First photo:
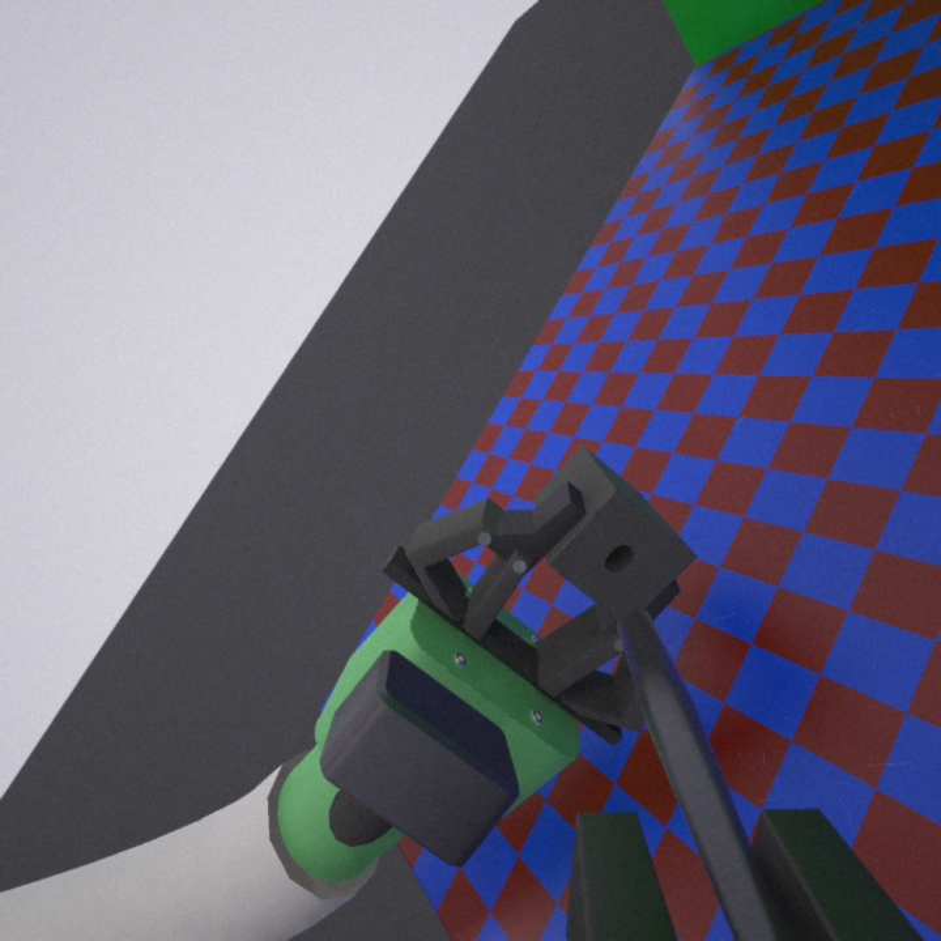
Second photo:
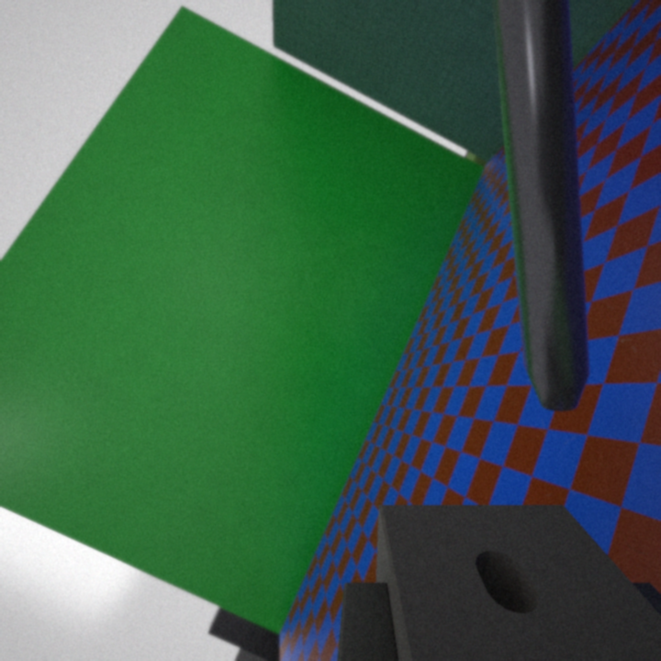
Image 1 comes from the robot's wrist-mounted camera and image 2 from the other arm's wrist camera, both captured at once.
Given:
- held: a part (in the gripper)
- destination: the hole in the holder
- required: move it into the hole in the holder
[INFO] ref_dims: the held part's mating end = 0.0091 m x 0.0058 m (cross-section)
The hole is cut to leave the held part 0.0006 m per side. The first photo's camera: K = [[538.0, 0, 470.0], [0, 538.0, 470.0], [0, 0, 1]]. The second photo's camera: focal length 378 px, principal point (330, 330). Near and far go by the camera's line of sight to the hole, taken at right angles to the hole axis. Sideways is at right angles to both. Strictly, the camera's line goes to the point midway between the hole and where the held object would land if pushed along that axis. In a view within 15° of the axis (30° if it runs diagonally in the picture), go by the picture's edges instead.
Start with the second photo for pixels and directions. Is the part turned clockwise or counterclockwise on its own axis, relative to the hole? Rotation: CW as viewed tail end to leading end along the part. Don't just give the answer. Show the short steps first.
Across its leading end, its midline runs from (539, 401) to (574, 400)
Matched to the hole, that would run from (541, 403) to (572, 398)
So it's rolled about 20° clockwise
Answer: clockwise
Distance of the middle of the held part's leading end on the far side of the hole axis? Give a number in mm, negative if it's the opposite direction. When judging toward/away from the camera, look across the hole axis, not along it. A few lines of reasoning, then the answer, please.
The second photo: leading end at (556, 401), hole at (505, 579)
The first photo: leading end at (631, 617), hole at (619, 559)
Let g be the gap along the axis, d the offset away from the second photo's camera, and s the offset to the right in the second photo
s ≈ 2.9 mm
In the second photo it looks 19.1 mm out along the axis: 0.74 g + 0.68 d - 0.02 s = 19.1
In the first photo it looks -4.4 mm across the axis (right is positive): 0.99 d - 0.16 s = -4.4
Solving: g = 29.5 mm, d = -4.0 mm
Answer: -4.0
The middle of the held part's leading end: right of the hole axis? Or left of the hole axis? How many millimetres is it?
2.9 mm right
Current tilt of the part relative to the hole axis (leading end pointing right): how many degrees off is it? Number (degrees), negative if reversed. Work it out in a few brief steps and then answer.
Leading end at (556, 401)
30 mm back along its center line: (536, 118)
If it were straight, that would be at (600, 107)
The difference has a component of 64.0 px left
At about 12.18 px/mm, that's 64.0 / 12.18 = 5.3 mm
Its tail end leans asin(5.3 / 30) = 10° that way, so its leading end points right
Answer: 10
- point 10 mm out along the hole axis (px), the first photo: (626, 572)
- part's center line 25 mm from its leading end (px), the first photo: (647, 657)
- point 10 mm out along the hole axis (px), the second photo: (513, 519)
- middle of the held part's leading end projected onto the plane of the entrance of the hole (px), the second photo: (525, 611)
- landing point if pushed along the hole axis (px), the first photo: (609, 570)
